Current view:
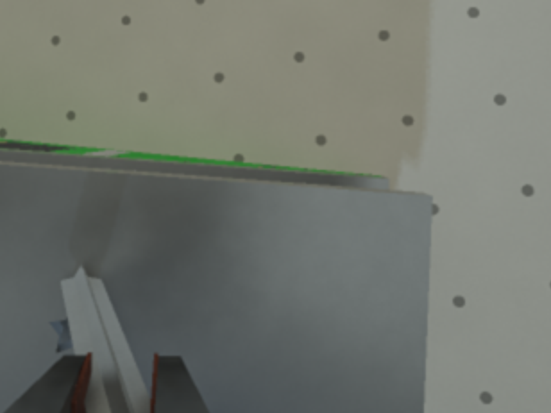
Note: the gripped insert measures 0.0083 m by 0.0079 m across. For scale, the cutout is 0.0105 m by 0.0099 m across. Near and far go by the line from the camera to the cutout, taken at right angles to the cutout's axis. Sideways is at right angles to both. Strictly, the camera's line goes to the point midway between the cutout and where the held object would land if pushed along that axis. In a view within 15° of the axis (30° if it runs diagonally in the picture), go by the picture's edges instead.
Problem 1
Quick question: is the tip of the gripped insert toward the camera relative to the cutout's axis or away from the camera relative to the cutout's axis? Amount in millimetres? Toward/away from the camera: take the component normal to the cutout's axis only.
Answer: toward, 10 mm
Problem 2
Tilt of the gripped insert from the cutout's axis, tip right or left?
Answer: left
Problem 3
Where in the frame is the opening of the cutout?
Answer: (73, 332)
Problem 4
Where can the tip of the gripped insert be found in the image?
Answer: (80, 286)
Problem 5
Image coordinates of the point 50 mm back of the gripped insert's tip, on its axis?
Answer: (106, 376)
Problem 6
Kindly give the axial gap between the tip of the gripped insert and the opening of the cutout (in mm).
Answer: 2 mm
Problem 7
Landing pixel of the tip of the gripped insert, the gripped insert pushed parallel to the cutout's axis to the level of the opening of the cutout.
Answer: (81, 283)
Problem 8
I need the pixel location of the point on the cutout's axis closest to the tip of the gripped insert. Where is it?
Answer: (71, 335)
